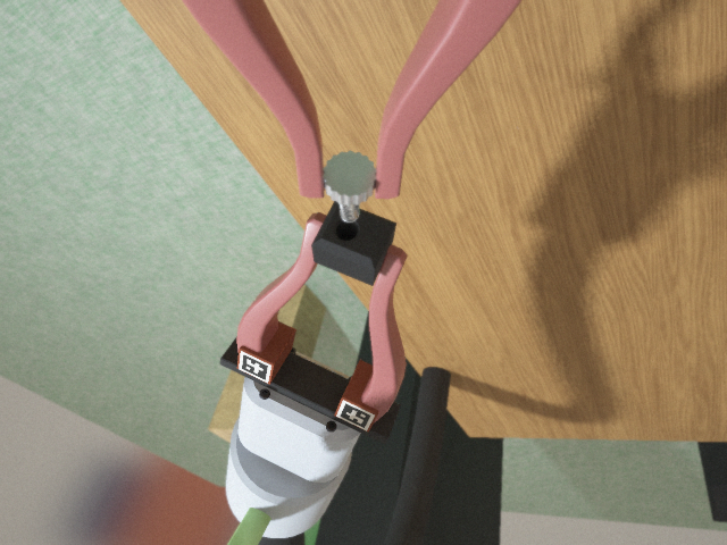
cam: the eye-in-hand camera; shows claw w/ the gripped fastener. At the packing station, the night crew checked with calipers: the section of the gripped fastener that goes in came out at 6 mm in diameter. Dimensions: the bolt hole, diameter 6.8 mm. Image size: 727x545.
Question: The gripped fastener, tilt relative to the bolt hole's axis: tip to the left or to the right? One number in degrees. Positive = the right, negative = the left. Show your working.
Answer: Tip at [349, 214]
20 mm back along its center line: [349, 178]
If it were straight, that would be at [349, 178]
The difference has a component of 0.0 px to the right
At about 3.71 px/mm, that's 0.0 / 3.71 = 0.0 mm
Its back end leans asin(0.0 / 20) = 0° that way
Answer: 0

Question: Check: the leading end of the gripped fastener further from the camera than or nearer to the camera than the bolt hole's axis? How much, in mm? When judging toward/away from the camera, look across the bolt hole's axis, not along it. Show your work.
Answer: Tip at [349, 214], bolt hole at [346, 229]
Gap along the axis ≈ 5.8 mm
Pushed straight in, it lands at [349, 223]
Its miss has a component of 6.6 px further from the camera
Scale that way ≈ 2.81 px/mm
Offset = 6.6 / 2.81 = 2.3 mm
Answer: 2.3 mm further

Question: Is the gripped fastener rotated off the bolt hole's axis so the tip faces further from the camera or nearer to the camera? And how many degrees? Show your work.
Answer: Tip at [349, 214]
20 mm back along its center line: [349, 178]
If it were straight, that would be at [349, 178]
The difference has a component of 0.0 px further from the camera
At about 3.17 px/mm, that's 0.0 / 3.17 = 0.0 mm
Its back end leans asin(0.0 / 20) = 0° that way
Answer: 0°

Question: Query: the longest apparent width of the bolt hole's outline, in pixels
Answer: 21

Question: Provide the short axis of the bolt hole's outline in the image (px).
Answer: 19

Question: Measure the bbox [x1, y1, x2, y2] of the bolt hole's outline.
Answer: [335, 220, 357, 239]

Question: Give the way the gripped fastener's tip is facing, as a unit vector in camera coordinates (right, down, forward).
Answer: [-0.03, 0.38, 0.93]

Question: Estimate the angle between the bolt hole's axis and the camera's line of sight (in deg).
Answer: 27

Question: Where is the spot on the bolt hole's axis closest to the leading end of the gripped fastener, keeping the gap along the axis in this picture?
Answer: [346, 221]
